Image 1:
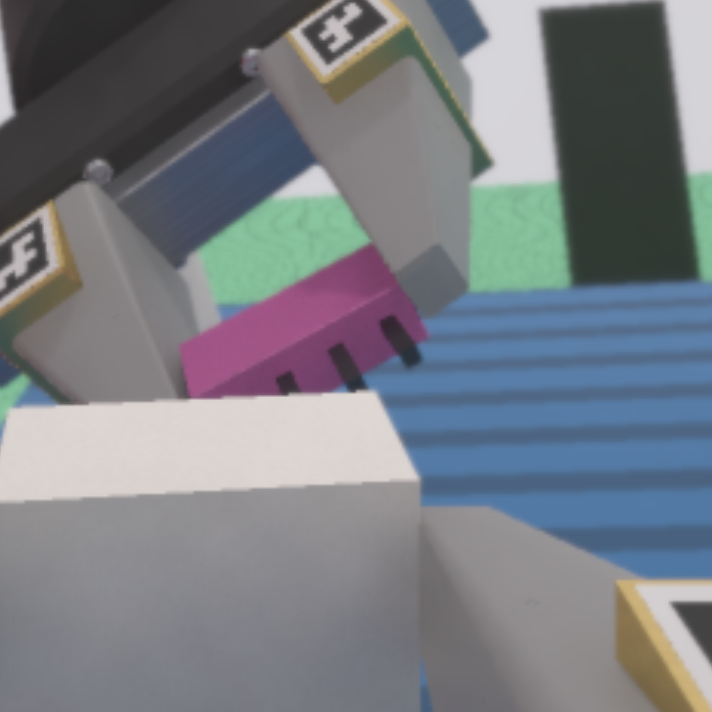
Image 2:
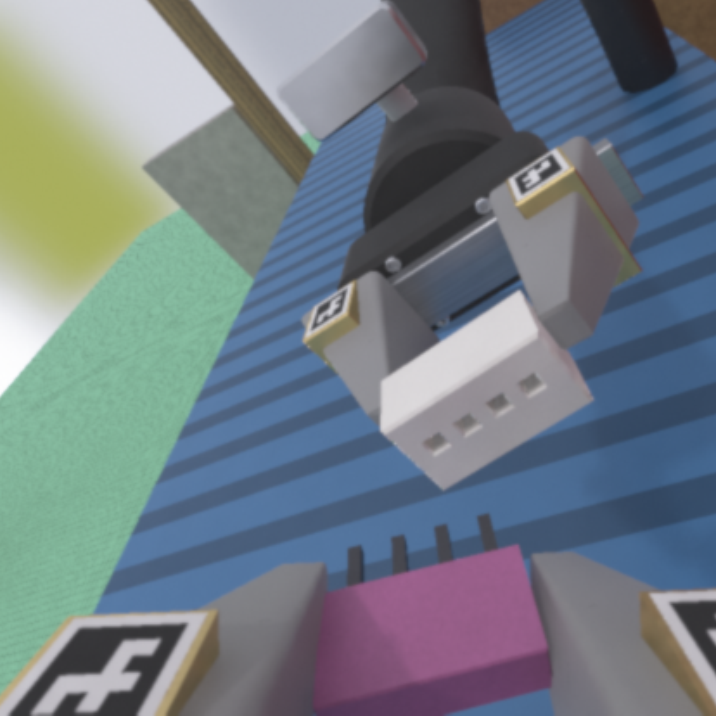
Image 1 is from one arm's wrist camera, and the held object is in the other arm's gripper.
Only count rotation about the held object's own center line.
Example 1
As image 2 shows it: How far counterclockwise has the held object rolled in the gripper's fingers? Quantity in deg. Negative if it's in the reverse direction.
10
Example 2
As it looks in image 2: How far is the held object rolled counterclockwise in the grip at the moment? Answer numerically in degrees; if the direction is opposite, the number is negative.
10
